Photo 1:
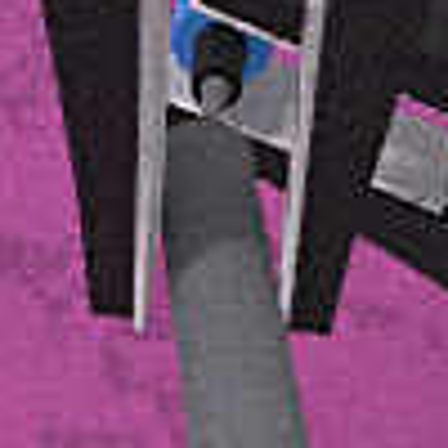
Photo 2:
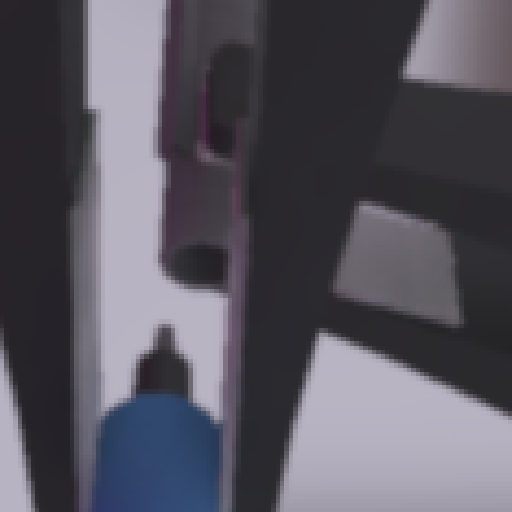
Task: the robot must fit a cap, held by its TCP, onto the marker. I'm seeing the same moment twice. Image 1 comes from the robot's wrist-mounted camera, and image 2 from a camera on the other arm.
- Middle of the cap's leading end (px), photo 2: [204, 265]
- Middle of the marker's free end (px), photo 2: [165, 330]
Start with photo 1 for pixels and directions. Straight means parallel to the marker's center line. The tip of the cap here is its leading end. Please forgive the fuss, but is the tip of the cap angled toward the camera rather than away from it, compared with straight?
Yes
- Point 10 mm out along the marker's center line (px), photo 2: [169, 264]
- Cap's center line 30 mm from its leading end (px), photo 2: [214, 60]
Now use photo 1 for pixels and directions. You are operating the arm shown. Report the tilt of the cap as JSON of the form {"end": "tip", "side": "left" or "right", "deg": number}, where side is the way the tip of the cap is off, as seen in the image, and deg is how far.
{"end": "tip", "side": "left", "deg": 10.7}
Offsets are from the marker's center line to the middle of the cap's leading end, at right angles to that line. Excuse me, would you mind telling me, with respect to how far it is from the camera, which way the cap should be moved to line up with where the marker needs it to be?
Farther from the camera
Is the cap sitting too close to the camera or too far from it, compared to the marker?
Too close
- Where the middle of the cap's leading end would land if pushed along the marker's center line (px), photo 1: [210, 88]
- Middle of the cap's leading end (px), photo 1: [201, 156]
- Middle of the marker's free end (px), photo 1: [211, 118]
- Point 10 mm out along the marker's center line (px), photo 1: [204, 177]
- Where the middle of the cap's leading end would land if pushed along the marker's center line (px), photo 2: [201, 341]
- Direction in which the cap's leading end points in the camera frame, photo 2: [-0.01, 0.87, -0.49]
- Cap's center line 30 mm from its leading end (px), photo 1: [239, 384]
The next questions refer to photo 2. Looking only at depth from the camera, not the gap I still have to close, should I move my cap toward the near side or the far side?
Toward the near side.
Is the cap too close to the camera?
No.
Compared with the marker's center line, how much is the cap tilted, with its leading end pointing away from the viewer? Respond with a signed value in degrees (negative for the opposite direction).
10.9
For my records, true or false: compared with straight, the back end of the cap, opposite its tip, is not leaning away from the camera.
True
